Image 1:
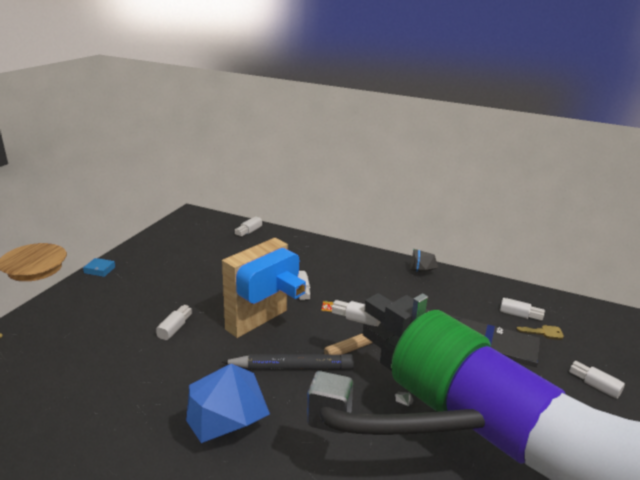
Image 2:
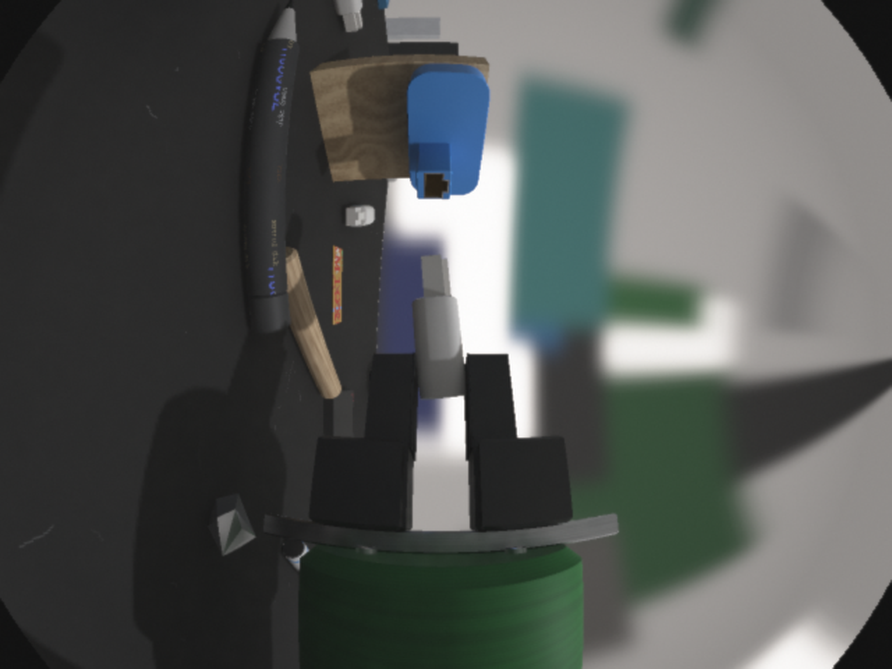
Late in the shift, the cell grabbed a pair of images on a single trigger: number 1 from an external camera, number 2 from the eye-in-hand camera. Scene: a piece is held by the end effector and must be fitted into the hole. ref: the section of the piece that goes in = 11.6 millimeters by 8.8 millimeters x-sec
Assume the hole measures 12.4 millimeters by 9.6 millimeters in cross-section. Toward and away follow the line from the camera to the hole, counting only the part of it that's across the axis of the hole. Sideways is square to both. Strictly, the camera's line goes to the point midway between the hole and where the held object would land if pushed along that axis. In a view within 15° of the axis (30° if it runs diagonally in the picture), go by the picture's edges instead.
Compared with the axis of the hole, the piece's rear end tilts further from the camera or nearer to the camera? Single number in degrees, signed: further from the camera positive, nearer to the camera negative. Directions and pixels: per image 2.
14.8
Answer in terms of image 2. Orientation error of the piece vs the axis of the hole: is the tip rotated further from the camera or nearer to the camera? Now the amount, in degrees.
14.8° nearer
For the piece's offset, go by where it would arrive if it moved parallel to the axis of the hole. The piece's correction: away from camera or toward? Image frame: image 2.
Toward the camera.
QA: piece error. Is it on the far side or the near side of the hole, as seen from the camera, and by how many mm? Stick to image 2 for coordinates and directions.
Far side, 4 mm
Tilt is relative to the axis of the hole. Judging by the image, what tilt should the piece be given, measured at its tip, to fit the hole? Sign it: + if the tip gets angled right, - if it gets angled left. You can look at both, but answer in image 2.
5.8°
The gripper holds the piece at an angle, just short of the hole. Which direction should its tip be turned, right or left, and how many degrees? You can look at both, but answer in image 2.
Right, 5.8 degrees
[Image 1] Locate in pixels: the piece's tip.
(334, 306)
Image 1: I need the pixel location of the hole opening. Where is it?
(300, 290)
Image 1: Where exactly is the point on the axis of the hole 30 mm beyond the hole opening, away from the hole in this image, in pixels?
(322, 302)
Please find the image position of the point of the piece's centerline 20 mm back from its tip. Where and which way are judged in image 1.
(353, 311)
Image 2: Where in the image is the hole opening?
(433, 186)
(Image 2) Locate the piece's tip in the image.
(431, 262)
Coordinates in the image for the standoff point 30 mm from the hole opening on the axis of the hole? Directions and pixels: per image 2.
(432, 232)
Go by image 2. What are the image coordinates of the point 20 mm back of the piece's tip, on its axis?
(436, 317)
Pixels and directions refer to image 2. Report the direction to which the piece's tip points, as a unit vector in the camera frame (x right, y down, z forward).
[-0.09, -0.97, 0.22]
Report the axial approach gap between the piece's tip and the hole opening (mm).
41
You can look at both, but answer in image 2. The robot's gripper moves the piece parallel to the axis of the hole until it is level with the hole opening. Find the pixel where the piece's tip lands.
(433, 192)
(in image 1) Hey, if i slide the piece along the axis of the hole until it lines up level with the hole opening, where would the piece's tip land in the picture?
(303, 288)
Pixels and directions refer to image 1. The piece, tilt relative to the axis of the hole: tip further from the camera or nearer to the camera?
Nearer
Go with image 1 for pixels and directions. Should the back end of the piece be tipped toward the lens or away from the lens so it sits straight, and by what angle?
Toward the lens, 7.3°
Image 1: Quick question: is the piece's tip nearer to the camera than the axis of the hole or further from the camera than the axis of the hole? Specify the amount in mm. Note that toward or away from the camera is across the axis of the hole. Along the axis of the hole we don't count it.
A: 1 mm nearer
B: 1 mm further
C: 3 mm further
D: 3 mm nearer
C
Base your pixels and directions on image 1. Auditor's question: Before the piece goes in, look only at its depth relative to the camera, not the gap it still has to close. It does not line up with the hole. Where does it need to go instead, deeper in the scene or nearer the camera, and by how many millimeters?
Nearer the camera, 3 mm
